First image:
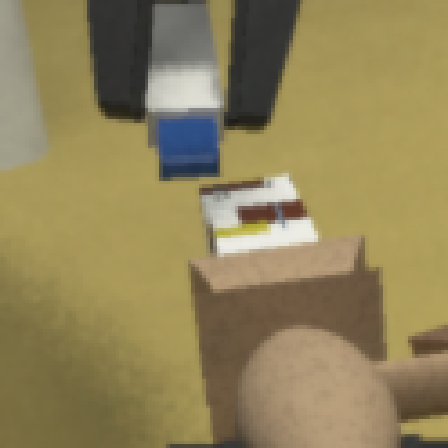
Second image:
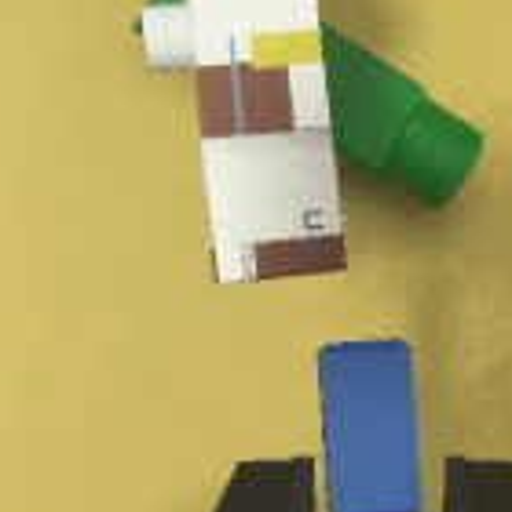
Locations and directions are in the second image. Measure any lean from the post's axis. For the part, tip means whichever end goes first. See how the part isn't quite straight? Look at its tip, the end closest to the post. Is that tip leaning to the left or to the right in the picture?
Right
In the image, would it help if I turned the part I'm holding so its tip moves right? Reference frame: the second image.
No
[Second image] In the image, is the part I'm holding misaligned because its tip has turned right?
Yes
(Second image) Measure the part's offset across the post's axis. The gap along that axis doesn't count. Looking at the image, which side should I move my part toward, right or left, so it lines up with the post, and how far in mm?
Right, 8.9 mm
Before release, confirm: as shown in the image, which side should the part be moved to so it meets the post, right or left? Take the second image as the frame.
Right
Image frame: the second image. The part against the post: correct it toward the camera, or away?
toward the camera
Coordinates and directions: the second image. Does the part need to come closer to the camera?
Yes.
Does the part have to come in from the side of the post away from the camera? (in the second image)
Yes
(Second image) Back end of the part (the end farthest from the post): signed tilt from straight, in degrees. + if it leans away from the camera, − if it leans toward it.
-2°
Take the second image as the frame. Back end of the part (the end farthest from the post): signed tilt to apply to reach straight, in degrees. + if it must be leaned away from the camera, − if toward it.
2°
